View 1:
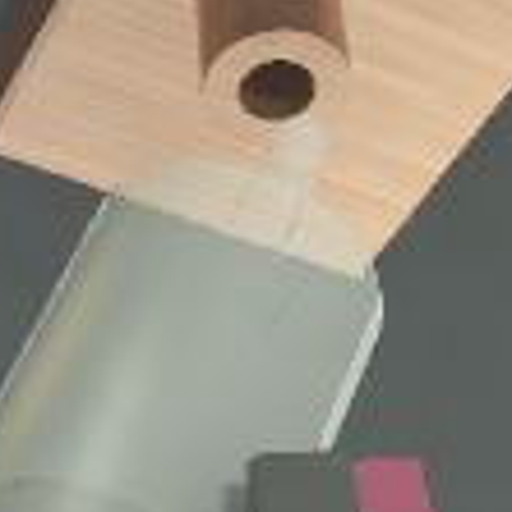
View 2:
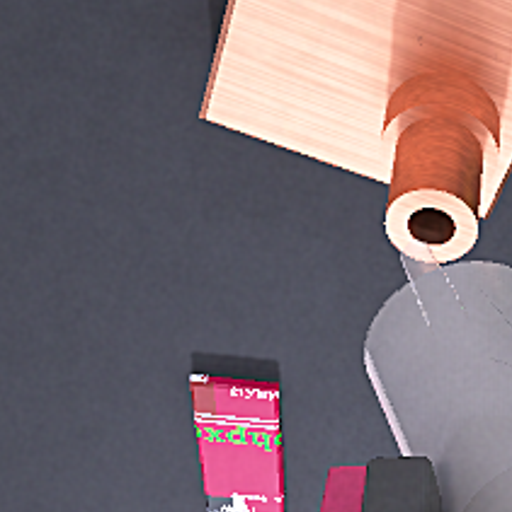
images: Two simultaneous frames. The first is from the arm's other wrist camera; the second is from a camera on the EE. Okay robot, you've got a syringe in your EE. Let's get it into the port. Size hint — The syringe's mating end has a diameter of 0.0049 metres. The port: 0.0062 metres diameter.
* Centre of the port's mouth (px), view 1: (276, 91)
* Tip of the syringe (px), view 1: (303, 135)
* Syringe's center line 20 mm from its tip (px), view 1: (219, 311)
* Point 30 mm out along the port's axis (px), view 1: (306, 369)
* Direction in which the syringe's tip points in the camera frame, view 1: [0.37, -0.76, 0.53]
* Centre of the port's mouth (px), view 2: (431, 226)
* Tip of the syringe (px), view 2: (415, 253)
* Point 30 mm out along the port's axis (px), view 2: (412, 398)
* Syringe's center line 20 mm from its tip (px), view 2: (465, 356)
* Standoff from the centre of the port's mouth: 5.2 mm
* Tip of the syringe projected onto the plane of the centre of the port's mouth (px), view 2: (418, 226)
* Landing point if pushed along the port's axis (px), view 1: (298, 91)
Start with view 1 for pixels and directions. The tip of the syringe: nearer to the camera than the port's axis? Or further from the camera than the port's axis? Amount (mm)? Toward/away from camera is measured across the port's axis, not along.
0.4 mm further
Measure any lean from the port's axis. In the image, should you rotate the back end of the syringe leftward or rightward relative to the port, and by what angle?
Rightward, 21.7°
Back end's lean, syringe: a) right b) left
b
